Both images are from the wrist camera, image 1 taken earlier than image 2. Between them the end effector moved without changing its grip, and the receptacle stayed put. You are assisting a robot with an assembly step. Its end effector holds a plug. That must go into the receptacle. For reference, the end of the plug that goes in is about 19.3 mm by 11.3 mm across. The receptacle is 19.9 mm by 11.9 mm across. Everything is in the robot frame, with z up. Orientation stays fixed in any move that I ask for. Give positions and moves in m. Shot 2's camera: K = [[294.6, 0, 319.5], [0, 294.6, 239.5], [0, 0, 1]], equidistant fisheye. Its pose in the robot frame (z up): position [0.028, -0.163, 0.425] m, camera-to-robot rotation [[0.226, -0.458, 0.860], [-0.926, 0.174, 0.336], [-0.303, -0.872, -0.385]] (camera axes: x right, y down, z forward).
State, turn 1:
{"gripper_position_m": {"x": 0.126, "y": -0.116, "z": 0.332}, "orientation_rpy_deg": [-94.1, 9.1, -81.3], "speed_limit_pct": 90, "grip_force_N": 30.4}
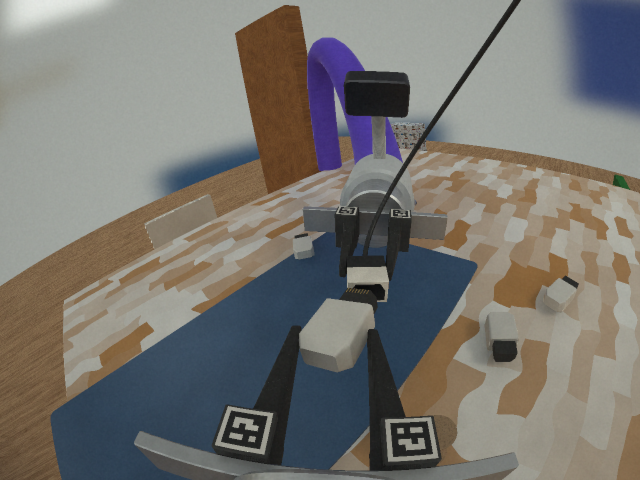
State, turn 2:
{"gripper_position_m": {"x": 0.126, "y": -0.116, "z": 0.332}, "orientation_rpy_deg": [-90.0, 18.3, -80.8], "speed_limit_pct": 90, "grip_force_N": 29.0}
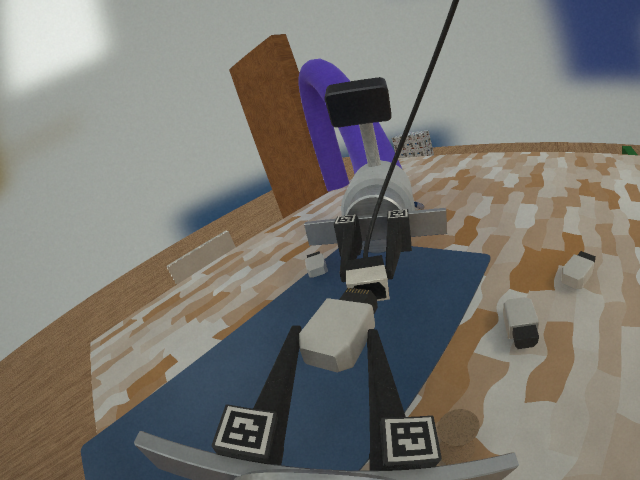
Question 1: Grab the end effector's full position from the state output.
{"x": 0.126, "y": -0.116, "z": 0.332}
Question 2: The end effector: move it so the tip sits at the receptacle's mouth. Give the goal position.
{"x": 0.132, "y": -0.119, "z": 0.330}
